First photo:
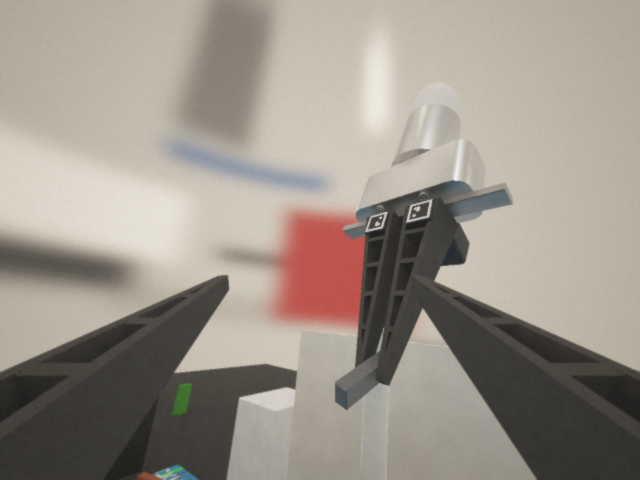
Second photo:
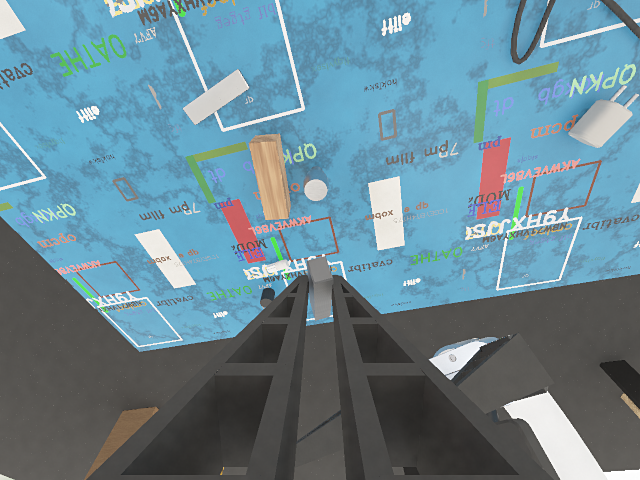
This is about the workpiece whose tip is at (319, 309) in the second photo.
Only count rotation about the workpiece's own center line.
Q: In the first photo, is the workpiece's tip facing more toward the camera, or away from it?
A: toward
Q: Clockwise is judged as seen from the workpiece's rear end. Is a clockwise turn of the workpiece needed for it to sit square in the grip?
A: yes
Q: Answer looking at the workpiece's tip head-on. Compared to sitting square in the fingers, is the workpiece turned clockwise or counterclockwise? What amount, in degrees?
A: 16 degrees clockwise
